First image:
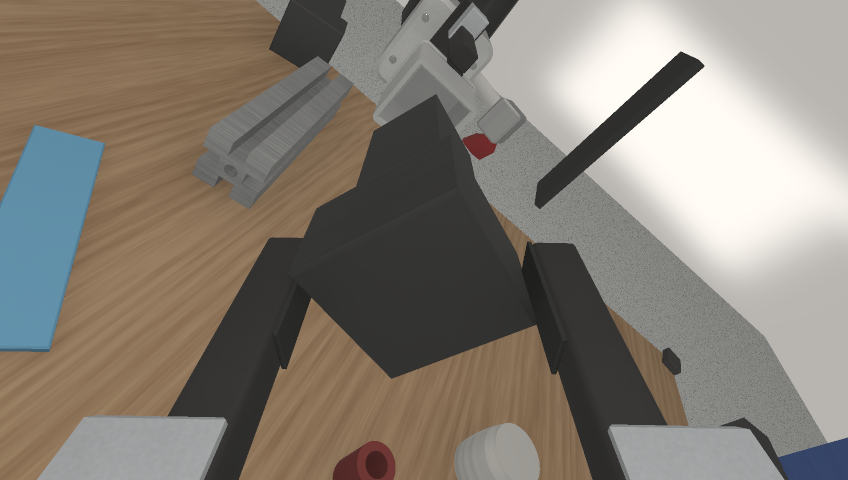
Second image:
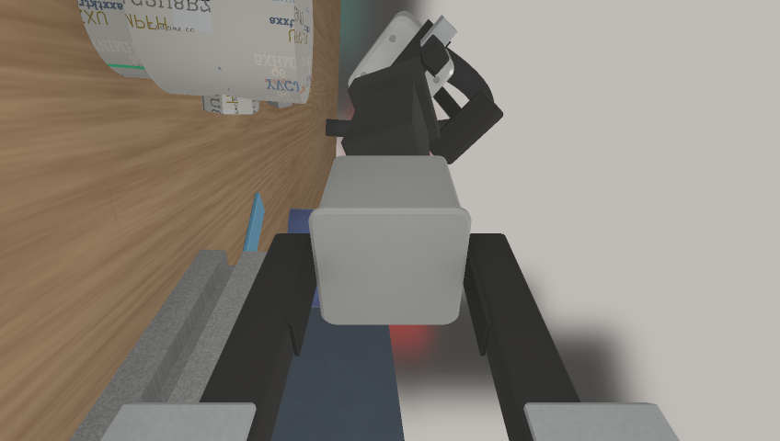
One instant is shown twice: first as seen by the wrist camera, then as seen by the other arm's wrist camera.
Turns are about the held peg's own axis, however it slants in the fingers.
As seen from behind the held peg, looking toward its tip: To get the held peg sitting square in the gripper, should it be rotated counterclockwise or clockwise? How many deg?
clockwise, 31 deg
